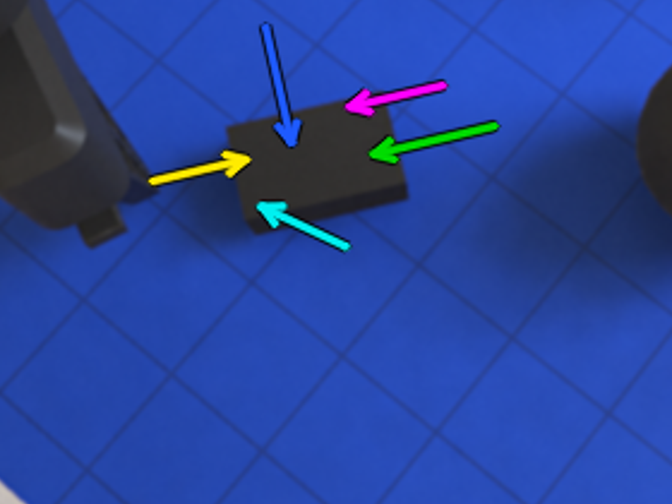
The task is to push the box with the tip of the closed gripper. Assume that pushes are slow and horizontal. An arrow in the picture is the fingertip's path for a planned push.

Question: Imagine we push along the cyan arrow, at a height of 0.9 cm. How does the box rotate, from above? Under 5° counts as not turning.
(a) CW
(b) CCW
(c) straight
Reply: a

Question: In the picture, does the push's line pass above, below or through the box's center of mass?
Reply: Below it

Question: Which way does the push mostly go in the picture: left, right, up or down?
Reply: left

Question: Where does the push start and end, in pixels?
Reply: From (346, 246) to (261, 206)
